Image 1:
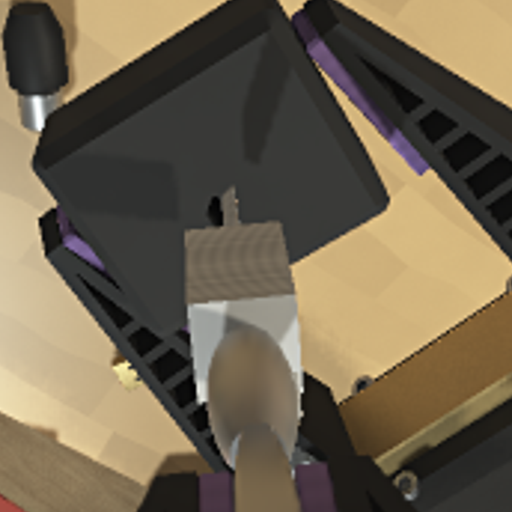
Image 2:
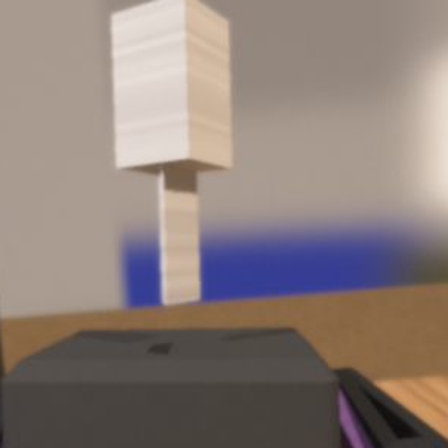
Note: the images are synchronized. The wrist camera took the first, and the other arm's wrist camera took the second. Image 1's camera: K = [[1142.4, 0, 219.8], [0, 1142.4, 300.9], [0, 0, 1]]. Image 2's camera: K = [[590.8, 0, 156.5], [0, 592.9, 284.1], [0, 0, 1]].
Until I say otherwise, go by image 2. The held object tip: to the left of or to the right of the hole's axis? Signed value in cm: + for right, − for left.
0.24
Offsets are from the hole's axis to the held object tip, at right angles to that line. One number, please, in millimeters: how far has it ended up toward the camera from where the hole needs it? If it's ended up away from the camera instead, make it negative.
-2.8 mm
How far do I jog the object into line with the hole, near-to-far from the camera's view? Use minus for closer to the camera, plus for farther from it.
-2.8 mm
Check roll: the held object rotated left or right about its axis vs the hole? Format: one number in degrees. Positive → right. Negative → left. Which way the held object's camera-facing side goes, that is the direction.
-26.6
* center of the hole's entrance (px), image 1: (226, 227)
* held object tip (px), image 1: (229, 214)
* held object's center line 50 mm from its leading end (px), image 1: (258, 446)
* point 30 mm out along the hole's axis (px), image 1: (239, 340)
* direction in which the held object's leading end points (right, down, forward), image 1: [-0.04, -0.44, 0.90]
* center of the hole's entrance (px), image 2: (160, 347)
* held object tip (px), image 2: (179, 302)
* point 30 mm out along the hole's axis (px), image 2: (152, 87)
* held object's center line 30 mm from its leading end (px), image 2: (172, 50)
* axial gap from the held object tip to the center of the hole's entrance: 0.51 cm
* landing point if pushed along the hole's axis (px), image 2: (180, 343)
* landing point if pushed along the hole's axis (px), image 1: (227, 199)
